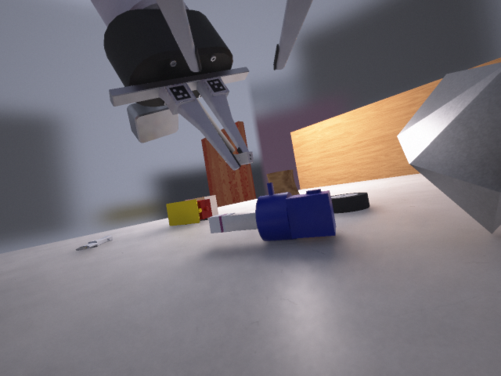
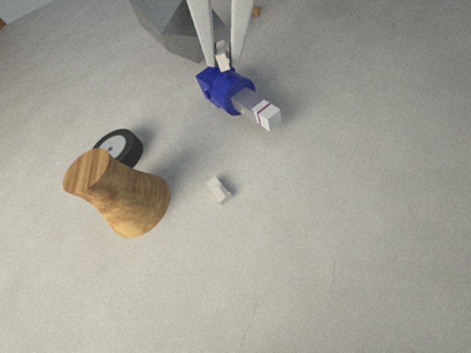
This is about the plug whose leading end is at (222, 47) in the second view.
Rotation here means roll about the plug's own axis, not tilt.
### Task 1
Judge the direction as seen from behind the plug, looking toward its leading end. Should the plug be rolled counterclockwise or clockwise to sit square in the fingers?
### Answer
clockwise
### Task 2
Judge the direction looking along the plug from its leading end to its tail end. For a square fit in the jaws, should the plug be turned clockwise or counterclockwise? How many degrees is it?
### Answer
18° counterclockwise
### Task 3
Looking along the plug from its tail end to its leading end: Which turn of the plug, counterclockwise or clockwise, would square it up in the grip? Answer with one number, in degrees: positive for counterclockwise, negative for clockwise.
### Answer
-18
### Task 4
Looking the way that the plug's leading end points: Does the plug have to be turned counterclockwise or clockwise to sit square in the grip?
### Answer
clockwise
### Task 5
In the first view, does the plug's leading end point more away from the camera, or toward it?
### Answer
toward
